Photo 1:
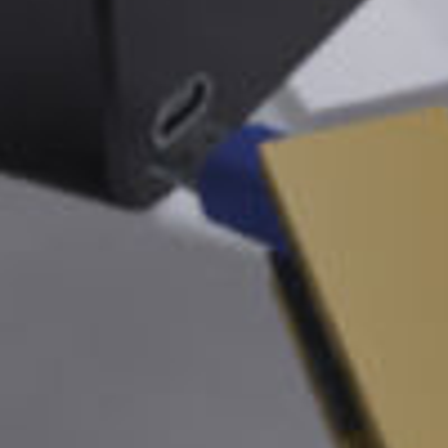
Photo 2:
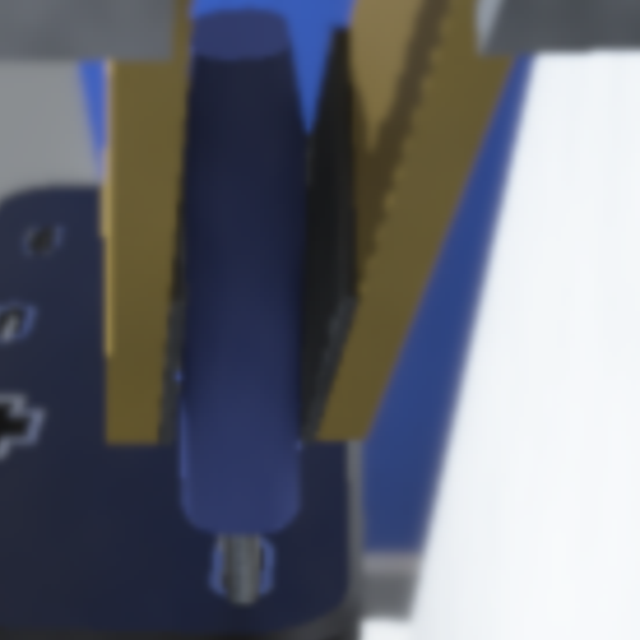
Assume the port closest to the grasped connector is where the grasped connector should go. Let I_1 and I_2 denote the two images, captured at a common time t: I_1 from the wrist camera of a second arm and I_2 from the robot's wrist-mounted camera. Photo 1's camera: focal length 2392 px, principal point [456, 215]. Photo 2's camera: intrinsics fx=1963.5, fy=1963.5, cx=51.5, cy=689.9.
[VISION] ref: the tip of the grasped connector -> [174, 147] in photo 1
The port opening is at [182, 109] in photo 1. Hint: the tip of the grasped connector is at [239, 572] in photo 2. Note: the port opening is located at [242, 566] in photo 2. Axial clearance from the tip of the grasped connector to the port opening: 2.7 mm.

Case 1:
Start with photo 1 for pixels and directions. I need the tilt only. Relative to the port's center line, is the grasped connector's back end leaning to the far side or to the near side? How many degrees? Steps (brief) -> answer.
If it were straight, the grasped connector would be seen about 63° from end-on
It's seen about 56° from end-on
Its back end leans 63 - 56 = 7° to the near side, so its tip points to the far side
Answer: near side, 7°

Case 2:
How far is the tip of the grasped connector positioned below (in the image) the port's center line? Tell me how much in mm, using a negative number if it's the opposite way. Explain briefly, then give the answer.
Tip at [174, 147], port at [182, 109]
Gap along the axis ≈ 2.7 mm
Pushed straight in, it lands at [150, 140]
Its miss has a component of 38.2 px toward the bottom of the picture
Scale that way ≈ 10.22 px/mm
Offset = 38.2 / 10.22 = 3.7 mm
Answer: 3.7

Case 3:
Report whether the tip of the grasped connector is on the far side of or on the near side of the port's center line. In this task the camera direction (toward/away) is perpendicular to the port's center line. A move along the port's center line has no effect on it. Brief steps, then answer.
Photo 1: tip at [174, 147], port at [182, 109]
Photo 2: tip at [239, 572], port at [242, 566]
Let g be the gap along the axis, d the offset away from photo 1's camera, and s the offset downward in photo 1
s ≈ 3.7 mm
In photo 1 it looks 0.2 mm out along the axis: 0.89 g + 0.45 d = 0.2
In photo 2 it looks -0.2 mm across the axis (right is positive): 0.63 d + 0.78 s = -0.2
Solving: g = 2.7 mm, d = -4.9 mm
Answer: near side

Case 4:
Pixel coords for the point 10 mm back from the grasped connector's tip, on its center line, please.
[255, 180]

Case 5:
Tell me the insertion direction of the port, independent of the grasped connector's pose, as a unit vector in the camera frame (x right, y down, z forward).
[-0.91, -0.25, 0.34]

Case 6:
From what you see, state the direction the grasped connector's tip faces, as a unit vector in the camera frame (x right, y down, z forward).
[-0.82, -0.33, 0.46]

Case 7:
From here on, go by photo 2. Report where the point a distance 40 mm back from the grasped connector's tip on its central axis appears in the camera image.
[239, 64]

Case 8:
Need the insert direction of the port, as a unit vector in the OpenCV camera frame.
[0.04, 0.86, 0.51]

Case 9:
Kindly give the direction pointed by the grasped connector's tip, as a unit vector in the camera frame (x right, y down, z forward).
[0.06, 0.76, 0.65]

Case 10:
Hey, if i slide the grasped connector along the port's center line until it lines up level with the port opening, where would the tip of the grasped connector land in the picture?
[239, 603]
